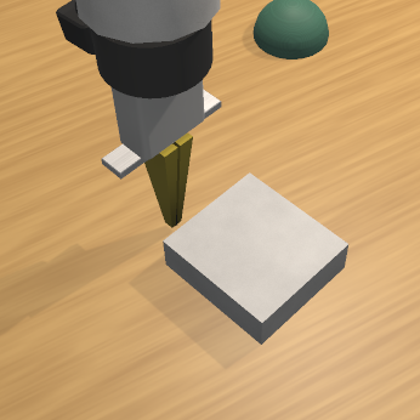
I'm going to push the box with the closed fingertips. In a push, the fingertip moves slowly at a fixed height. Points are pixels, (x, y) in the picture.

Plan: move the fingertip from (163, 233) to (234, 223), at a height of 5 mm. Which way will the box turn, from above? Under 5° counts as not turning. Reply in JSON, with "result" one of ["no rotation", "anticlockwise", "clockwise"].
{"result": "clockwise"}
